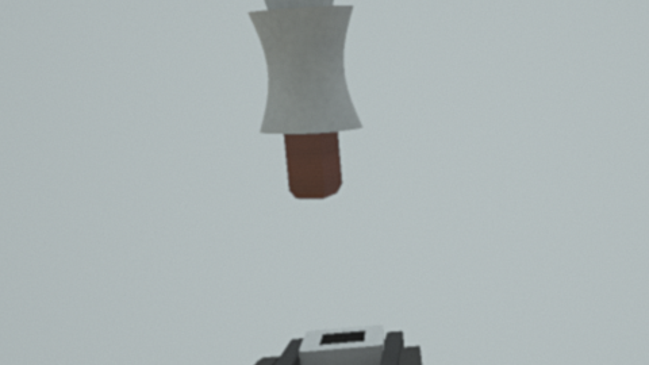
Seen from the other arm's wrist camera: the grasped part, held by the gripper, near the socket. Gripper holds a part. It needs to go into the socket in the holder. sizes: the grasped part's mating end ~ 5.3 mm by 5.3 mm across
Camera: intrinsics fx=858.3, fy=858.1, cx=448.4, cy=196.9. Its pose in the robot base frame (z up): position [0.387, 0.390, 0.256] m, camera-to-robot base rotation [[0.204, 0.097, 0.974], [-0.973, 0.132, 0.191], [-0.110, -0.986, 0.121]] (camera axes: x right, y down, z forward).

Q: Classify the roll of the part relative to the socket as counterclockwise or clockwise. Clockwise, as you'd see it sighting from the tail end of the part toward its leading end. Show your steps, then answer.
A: Across its leading end, its midline runs from (303, 196) to (330, 196)
Matched to the socket, that would run from (301, 197) to (332, 195)
So it's rolled about 23° clockwise
Final answer: Clockwise
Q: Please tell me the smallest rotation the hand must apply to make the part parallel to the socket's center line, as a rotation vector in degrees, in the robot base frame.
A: [-1, 4, 0]
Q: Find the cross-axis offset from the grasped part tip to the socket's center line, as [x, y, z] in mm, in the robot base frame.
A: [0.4, -1.9, -0.1]
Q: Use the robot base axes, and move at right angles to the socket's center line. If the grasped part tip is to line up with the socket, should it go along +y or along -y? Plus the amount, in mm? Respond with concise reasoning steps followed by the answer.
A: Move right ≈ 1.9 mm, along [0.33, -0.94, -0.01]
Move farther from the camera ≈ -0.3 mm, along [0.92, 0.32, 0.22]
y: 1.9 × -0.94 + -0.3 × 0.32 = -1.9 mm
Final answer: -y, 1.9 mm
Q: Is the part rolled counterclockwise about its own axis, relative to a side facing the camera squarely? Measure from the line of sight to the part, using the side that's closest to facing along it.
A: No
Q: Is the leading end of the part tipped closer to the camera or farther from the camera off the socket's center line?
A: Farther
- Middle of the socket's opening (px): (343, 337)
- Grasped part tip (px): (316, 196)
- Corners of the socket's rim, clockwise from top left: (322, 333), (365, 330), (364, 341), (318, 345)
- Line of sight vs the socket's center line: 76 deg
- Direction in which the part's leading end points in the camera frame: [0.06, 0.98, 0.18]
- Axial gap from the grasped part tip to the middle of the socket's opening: 19.6 mm
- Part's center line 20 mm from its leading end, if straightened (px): (304, 45)
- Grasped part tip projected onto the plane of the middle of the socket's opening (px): (328, 338)
